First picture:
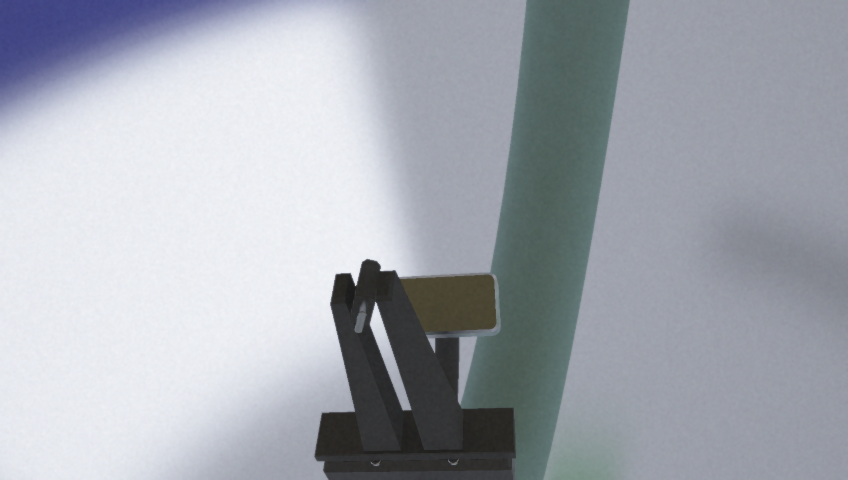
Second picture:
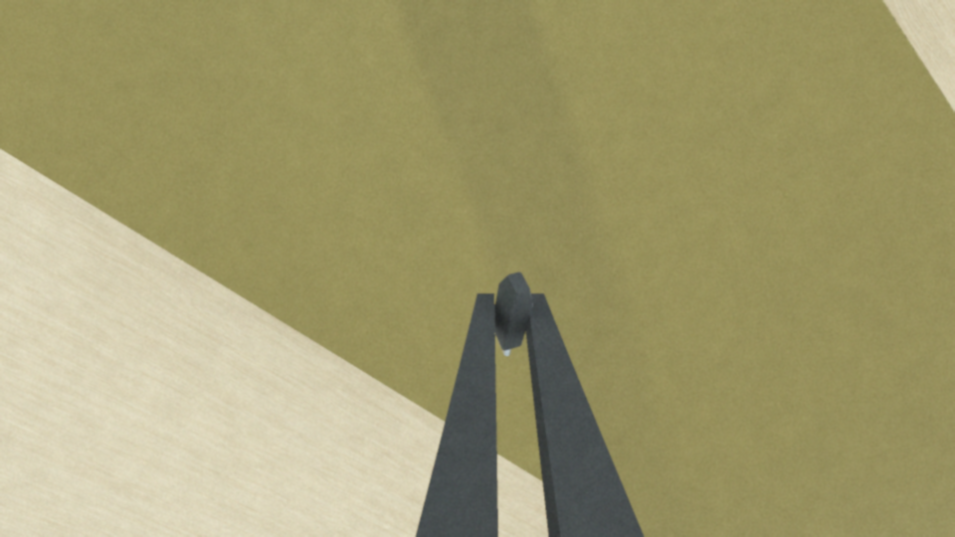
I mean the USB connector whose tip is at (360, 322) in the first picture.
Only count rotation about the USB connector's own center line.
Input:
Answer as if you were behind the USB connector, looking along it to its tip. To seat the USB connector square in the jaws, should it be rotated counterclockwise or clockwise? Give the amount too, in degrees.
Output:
21° clockwise
